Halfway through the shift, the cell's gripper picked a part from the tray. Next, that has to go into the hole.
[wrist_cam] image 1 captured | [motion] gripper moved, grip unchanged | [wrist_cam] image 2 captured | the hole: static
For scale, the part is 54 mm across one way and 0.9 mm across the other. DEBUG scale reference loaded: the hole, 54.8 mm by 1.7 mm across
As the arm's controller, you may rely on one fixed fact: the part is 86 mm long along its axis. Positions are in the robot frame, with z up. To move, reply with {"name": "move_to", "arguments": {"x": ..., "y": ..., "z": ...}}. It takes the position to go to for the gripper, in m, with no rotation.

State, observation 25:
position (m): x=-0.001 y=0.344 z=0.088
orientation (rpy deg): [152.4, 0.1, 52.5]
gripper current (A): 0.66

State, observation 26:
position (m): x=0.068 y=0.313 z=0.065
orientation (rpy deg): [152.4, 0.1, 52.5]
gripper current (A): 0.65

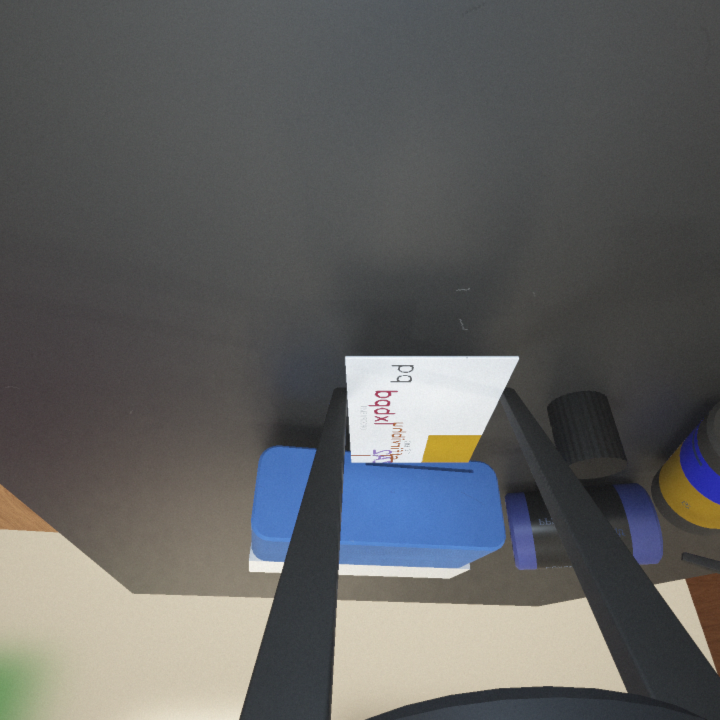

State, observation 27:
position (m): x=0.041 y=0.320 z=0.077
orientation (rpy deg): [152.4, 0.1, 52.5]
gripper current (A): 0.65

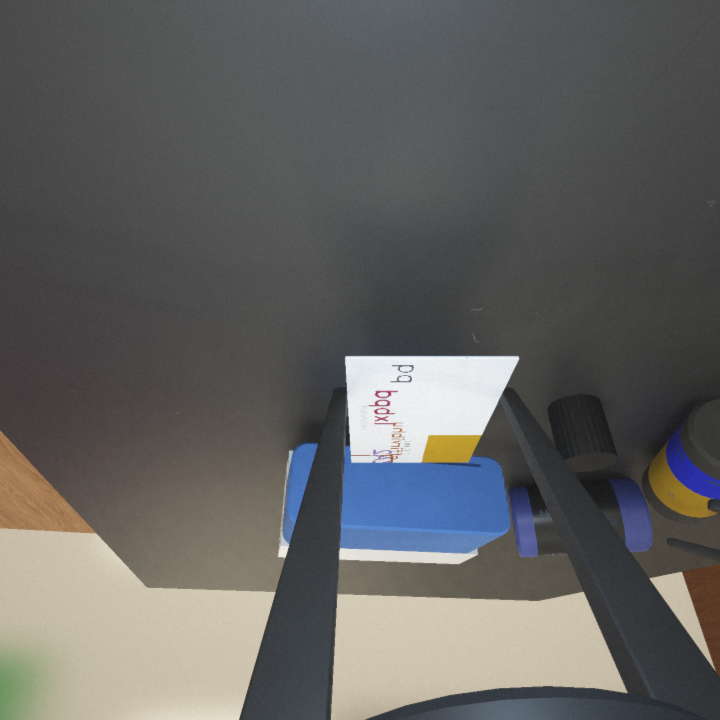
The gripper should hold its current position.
{"name": "move_to", "arguments": {"x": 0.041, "y": 0.320, "z": 0.077}}

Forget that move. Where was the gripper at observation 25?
x=-0.001 y=0.344 z=0.088
